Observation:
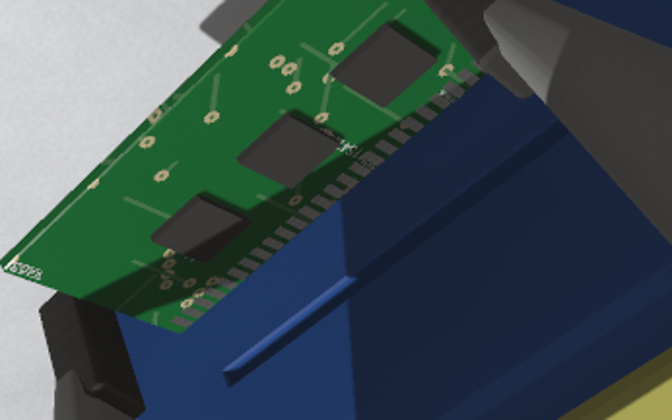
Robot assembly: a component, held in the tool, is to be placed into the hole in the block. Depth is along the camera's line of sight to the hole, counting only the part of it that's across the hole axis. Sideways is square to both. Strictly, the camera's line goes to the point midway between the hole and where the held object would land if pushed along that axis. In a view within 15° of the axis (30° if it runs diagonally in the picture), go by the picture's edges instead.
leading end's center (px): (328, 202)
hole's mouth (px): (387, 257)
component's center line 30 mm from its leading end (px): (181, 128)
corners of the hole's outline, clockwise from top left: (224, 370), (568, 109), (579, 122), (229, 385)
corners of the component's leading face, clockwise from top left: (179, 322), (492, 54), (501, 62), (184, 331)
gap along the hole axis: 8.8 mm
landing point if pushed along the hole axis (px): (374, 234)

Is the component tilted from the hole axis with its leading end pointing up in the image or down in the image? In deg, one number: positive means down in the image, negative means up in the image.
-5

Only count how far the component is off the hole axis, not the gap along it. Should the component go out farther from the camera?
No

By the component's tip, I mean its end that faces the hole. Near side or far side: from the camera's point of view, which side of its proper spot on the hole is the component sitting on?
Far side

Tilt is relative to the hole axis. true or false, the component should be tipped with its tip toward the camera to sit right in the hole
true

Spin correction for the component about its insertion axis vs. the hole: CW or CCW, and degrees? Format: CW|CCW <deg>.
CW 2

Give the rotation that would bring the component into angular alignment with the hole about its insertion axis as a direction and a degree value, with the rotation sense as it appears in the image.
clockwise 2 deg
